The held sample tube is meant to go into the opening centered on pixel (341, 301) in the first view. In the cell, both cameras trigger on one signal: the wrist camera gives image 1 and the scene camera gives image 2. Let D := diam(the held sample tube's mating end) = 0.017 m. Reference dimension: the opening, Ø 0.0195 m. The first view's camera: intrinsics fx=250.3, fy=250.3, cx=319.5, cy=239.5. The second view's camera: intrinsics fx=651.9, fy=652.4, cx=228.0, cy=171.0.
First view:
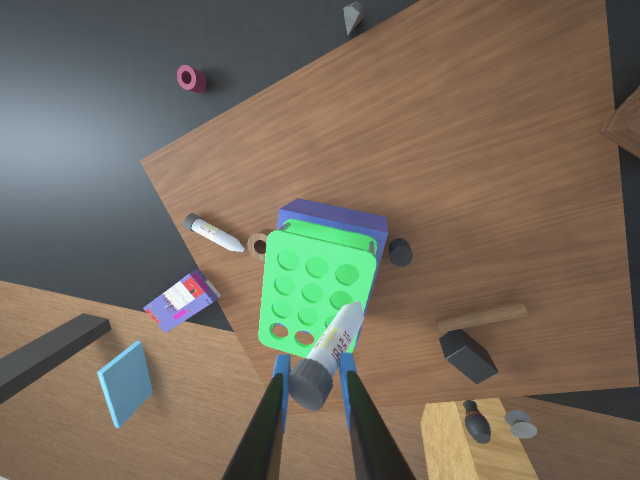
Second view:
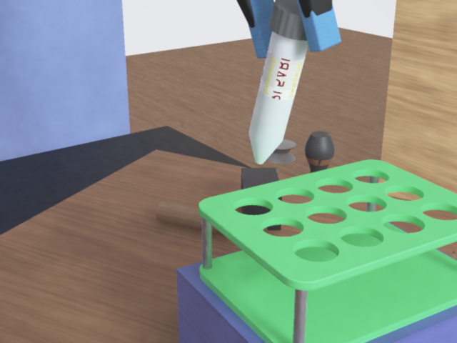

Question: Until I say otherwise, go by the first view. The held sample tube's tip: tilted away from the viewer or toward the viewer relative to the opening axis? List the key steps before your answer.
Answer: If it were straight, the held sample tube would be seen about 34° from end-on
It's seen about 38° from end-on
Its back end leans 38 - 34 = 4° away from the viewer, so its tip points toward the viewer
Final answer: Toward
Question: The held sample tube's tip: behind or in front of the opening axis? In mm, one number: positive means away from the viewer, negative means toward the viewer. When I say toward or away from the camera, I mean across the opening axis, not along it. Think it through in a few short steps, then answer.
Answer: The first view: tip at (359, 303), opening at (341, 301)
The second view: tip at (259, 161), opening at (295, 195)
Let g be the gap along the axis, d the offset away from the first view's camera, and s the offset to the right in the first view
s ≈ 14.1 mm
In the first view it looks -1.9 mm out along the axis: 0.56 g + 0.83 d - 0.05 s = -1.9
In the second view it looks 16.0 mm out along the axis: 0.91 g + 0.26 d + 0.32 s = 16.0
Solving: g = 16.1 mm, d = -12.3 mm
Final answer: -12.3
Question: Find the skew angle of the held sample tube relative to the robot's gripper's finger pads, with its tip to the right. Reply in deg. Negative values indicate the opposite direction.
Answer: +29
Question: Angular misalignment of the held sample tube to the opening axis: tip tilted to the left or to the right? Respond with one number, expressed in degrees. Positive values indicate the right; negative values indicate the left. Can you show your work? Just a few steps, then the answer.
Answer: Tip at (359, 303)
50 mm back along its center line: (330, 349)
If it were straight, that would be at (353, 353)
The difference has a component of 22.8 px to the left
At about 1.78 px/mm, that's 22.8 / 1.78 = 12.8 mm
Its back end leans asin(12.8 / 50) = 15° that way, so its tip points to the right
Final answer: +15
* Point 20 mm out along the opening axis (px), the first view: (337, 315)
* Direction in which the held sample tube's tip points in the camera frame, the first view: [0.46, -0.32, 0.83]
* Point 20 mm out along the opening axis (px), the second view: (296, 158)
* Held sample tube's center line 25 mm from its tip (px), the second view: (270, 118)
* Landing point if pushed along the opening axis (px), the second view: (258, 191)
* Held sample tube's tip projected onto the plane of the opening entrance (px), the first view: (360, 292)
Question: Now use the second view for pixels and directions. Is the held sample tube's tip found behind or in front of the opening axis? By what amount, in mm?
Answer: 3.6 mm behind
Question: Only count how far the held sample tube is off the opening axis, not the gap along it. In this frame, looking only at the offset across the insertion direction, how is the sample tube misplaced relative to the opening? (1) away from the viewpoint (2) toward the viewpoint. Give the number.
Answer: 1
